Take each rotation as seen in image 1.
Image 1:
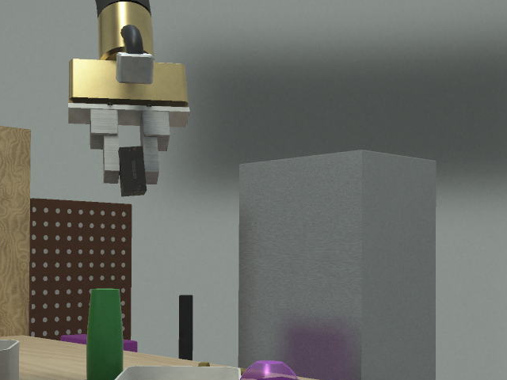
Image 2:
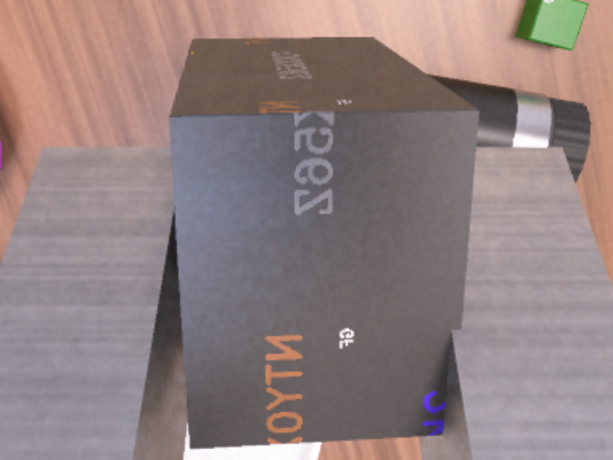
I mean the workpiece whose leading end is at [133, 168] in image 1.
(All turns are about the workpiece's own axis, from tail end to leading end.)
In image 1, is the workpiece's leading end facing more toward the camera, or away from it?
toward
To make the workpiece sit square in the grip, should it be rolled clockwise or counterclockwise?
clockwise
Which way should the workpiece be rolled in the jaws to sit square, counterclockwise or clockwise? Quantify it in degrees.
clockwise, 5 degrees
